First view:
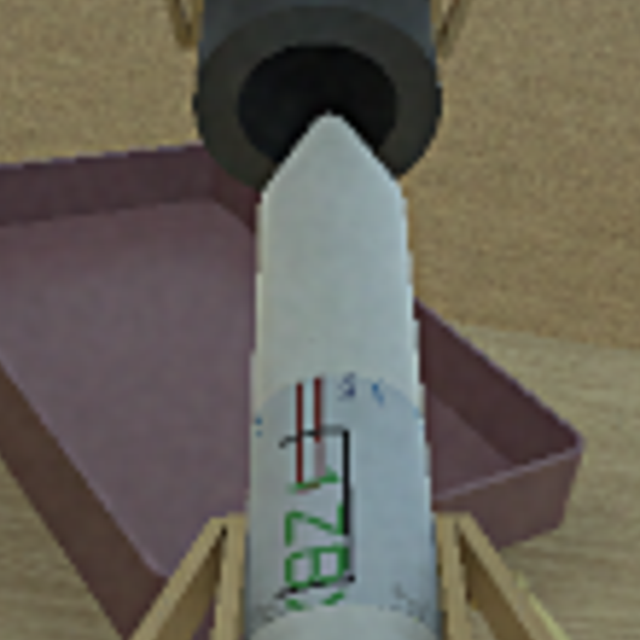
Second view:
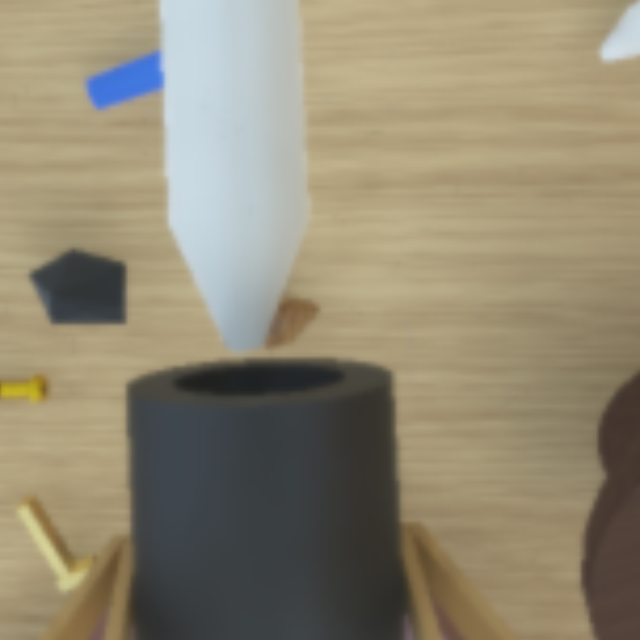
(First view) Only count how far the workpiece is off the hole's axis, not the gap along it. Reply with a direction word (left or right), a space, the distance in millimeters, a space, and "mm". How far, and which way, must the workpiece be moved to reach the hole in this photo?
left 1 mm
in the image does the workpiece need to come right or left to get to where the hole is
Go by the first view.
left
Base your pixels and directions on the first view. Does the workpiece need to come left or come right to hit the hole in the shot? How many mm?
Left, 1 mm
